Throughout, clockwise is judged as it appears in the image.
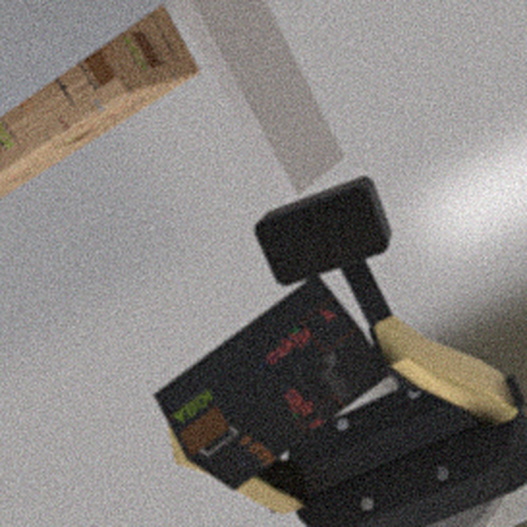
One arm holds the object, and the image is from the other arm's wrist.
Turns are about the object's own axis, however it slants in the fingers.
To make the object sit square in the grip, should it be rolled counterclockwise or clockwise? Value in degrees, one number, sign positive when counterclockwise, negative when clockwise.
-18
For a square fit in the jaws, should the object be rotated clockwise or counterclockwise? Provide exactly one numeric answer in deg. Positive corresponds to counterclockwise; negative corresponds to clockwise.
-18
